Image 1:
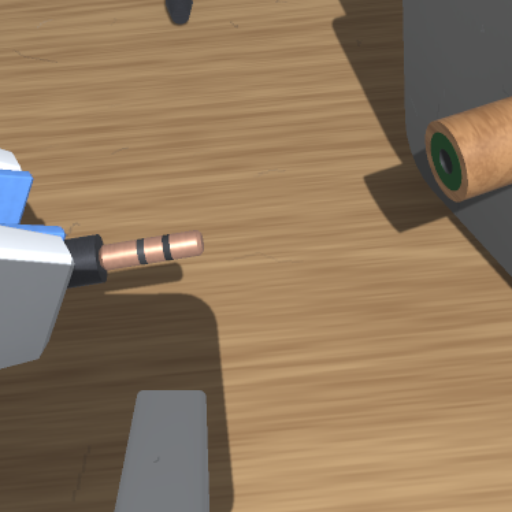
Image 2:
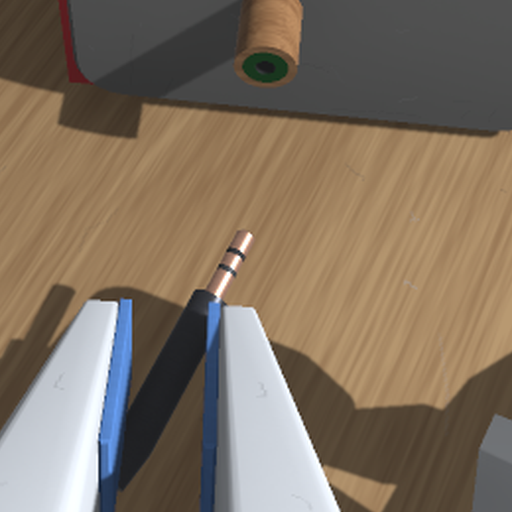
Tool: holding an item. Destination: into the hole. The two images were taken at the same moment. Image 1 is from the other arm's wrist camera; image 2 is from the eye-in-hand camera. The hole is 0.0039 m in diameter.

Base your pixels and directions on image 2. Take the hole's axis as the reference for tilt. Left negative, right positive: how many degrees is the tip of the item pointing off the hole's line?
20°
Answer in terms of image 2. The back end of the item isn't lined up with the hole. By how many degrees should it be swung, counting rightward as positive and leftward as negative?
+20°
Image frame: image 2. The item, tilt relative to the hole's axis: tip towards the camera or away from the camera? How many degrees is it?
Towards, 6°
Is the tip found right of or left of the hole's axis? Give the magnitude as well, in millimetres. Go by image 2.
Left, 0.1 mm
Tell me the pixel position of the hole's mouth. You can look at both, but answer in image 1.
(445, 161)
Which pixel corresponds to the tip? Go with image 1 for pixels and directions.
(202, 241)
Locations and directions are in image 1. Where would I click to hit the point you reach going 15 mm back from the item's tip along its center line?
(94, 259)
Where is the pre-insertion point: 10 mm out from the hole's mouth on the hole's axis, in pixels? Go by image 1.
(384, 181)
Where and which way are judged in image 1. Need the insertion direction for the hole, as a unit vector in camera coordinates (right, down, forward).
[0.92, -0.28, 0.29]
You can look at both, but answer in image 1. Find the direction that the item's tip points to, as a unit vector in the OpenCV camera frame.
[0.99, -0.16, -0.05]
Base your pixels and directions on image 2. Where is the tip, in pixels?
(247, 233)
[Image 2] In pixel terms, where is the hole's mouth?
(265, 67)
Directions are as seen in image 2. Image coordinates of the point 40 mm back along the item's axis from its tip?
(138, 434)
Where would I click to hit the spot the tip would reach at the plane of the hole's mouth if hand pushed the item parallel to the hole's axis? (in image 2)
(264, 67)
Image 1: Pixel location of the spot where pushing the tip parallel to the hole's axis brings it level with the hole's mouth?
(445, 161)
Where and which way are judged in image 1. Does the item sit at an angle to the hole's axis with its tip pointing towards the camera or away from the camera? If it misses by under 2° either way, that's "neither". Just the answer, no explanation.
Towards
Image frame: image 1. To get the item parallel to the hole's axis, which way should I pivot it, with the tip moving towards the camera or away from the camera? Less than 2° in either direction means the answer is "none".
Away
